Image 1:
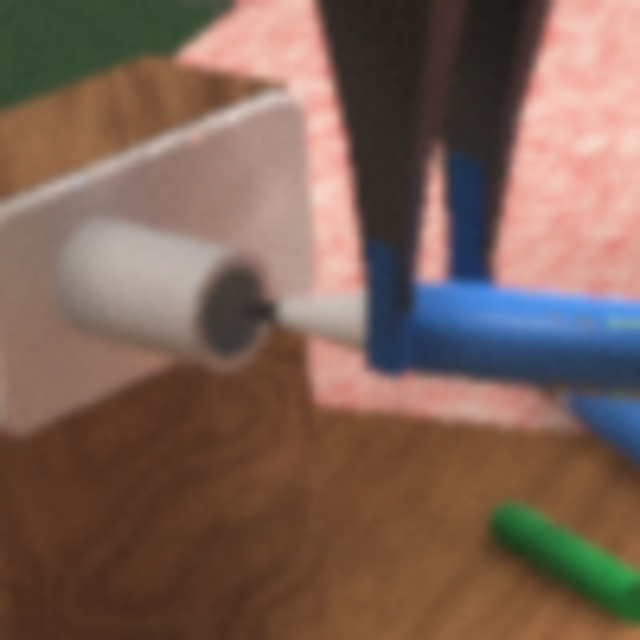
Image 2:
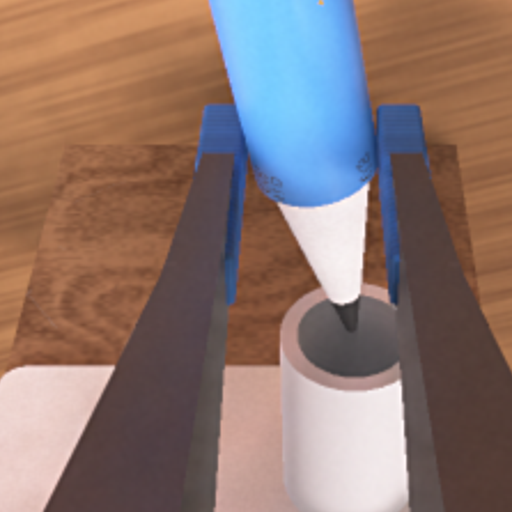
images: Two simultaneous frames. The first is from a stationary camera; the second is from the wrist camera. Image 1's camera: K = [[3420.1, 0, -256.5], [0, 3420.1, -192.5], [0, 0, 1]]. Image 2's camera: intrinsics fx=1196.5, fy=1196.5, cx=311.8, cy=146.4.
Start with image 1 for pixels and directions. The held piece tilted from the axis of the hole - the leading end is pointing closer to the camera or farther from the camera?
Closer
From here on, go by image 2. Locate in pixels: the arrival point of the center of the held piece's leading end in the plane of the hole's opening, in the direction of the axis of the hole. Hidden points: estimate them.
(351,338)
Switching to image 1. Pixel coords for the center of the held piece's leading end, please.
(244,309)
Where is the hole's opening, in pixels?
(233,311)
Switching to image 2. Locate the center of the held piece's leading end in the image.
(351,328)
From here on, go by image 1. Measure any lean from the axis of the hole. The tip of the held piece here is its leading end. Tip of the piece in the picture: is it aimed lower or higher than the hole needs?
lower
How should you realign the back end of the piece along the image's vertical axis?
Tilt it down
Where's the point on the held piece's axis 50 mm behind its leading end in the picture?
(483,334)
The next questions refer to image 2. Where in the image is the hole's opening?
(353,334)
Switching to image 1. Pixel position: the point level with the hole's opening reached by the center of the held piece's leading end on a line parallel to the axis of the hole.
(234,306)
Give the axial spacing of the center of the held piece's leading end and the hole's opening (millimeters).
2.4 mm
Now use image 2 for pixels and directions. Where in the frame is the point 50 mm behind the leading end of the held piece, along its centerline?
(298,79)
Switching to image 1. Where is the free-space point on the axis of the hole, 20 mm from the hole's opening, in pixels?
(316,332)
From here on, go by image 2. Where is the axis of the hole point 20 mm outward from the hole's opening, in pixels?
(356,241)
